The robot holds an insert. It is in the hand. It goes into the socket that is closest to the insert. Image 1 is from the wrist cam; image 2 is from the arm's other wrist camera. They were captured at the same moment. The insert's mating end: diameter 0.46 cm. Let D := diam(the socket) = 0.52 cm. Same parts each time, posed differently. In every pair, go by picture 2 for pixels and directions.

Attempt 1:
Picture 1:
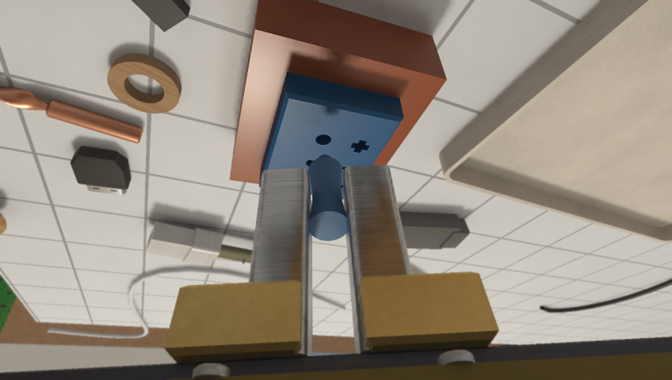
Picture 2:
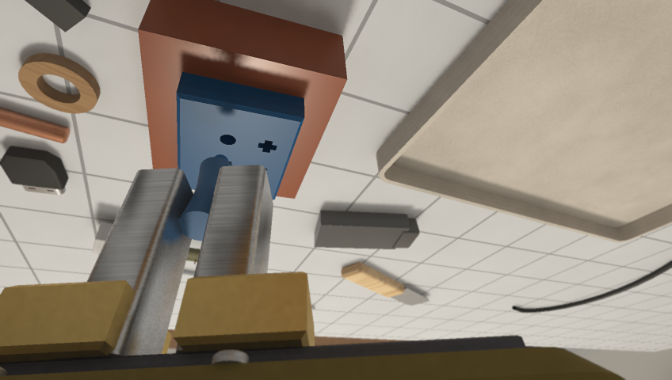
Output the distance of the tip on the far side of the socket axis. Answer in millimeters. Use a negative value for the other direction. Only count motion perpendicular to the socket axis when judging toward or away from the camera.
-3.5

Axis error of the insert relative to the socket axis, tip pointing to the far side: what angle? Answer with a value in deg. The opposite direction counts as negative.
16

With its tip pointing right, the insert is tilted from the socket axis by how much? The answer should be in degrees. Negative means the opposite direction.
5
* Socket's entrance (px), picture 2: (227, 139)
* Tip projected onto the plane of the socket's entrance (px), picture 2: (225, 132)

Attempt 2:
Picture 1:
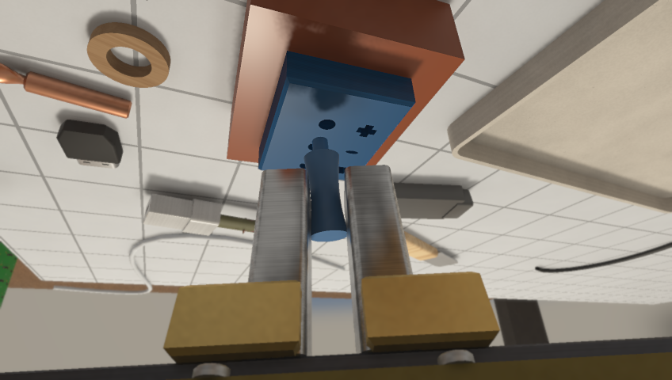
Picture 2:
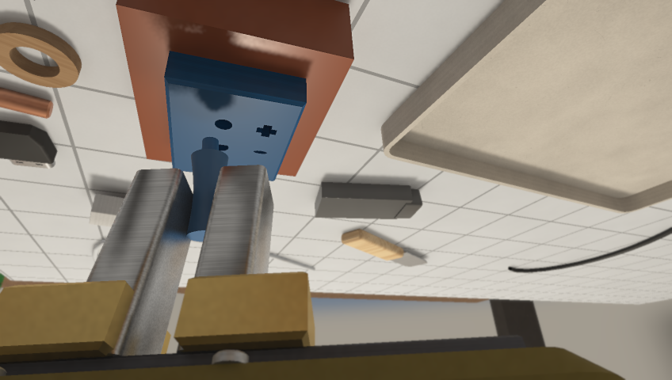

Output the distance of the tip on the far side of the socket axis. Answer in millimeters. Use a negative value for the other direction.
-1.7

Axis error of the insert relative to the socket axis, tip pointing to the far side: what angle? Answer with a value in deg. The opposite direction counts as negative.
-2

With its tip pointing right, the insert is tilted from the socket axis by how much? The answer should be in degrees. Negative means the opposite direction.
-4
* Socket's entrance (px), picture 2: (223, 124)
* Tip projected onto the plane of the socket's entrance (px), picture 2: (213, 119)

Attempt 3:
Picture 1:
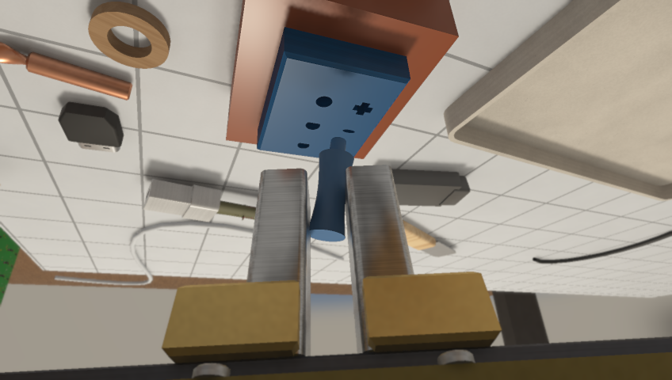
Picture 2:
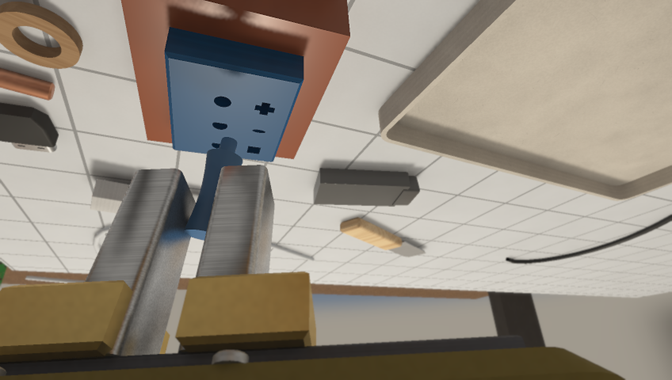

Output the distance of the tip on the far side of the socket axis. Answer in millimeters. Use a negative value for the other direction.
-2.5

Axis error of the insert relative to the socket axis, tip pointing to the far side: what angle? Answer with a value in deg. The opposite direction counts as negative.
-5

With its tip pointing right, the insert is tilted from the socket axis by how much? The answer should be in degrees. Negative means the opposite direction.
9
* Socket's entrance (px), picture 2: (222, 101)
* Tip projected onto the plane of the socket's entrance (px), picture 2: (233, 98)

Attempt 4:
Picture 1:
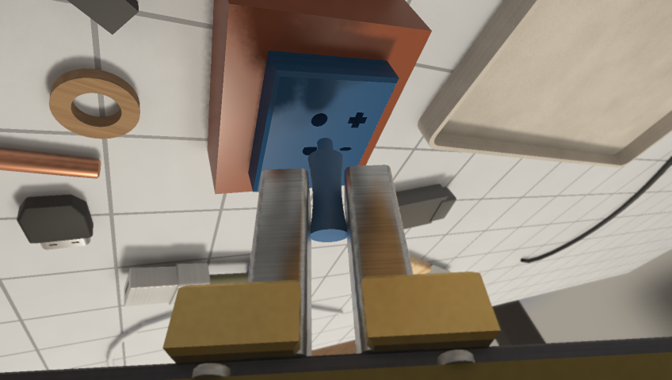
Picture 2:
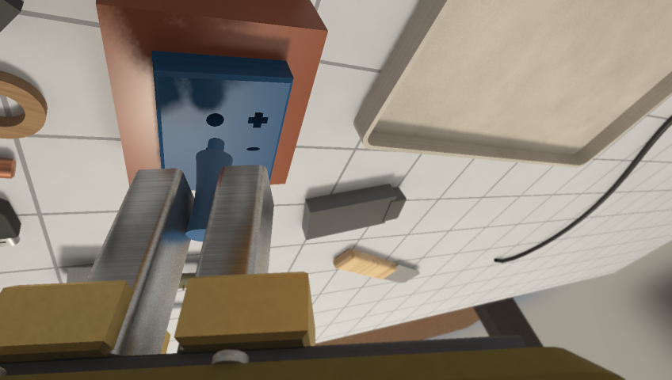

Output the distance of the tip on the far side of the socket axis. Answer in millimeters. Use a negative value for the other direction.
0.8

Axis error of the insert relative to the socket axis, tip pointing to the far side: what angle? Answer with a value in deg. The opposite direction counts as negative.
-12

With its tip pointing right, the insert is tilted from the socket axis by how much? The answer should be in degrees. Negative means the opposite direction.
14
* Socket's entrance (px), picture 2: (215, 120)
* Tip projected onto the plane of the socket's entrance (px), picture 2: (212, 122)
